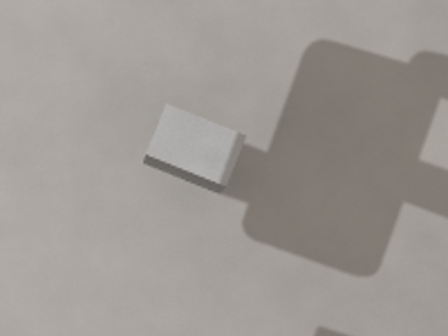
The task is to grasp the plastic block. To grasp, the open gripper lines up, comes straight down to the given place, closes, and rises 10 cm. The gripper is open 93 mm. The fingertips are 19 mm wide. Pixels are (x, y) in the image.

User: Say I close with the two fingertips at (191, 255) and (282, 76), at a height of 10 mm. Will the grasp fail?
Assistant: No
